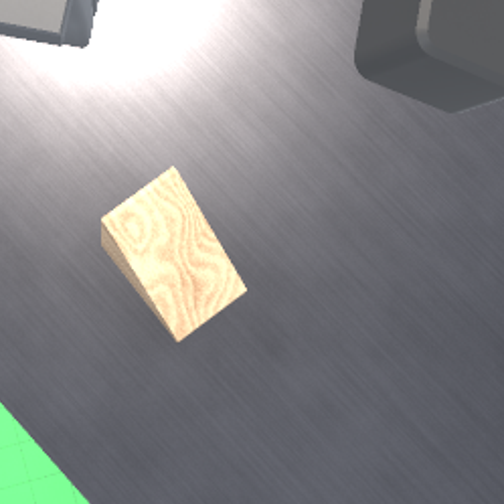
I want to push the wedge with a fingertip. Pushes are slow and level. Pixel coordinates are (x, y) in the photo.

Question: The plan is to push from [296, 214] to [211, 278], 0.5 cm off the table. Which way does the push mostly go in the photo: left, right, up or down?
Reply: left

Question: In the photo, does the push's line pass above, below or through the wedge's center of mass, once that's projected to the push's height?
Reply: Below it

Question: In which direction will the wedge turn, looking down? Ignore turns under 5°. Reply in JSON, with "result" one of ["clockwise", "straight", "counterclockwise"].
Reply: {"result": "clockwise"}
